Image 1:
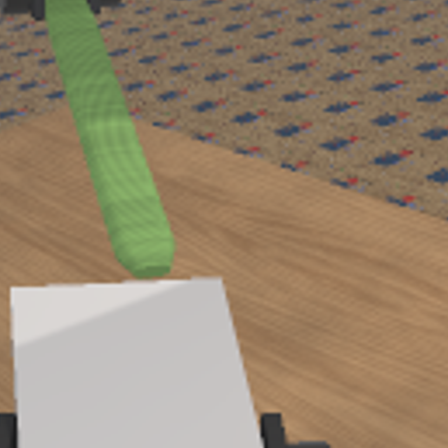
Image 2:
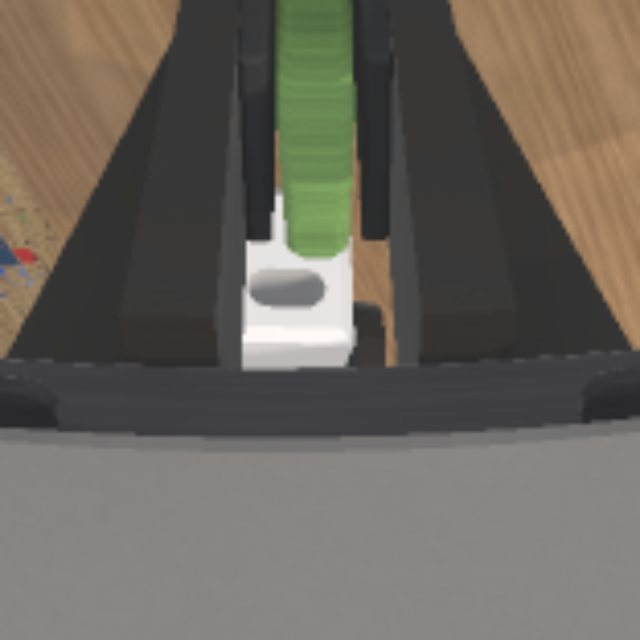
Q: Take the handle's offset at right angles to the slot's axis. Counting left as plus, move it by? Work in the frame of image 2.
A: 2.7 mm
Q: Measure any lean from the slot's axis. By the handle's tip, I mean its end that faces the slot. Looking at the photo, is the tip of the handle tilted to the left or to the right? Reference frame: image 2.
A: To the right.
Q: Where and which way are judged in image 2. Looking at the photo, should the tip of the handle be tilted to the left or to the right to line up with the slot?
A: To the left.
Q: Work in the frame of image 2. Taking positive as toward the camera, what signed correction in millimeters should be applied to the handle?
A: +2.3 mm
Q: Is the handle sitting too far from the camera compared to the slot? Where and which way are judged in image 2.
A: Yes
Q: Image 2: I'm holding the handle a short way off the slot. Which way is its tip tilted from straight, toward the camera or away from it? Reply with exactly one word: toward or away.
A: away
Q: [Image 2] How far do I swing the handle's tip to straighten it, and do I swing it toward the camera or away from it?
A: 6°, toward the camera
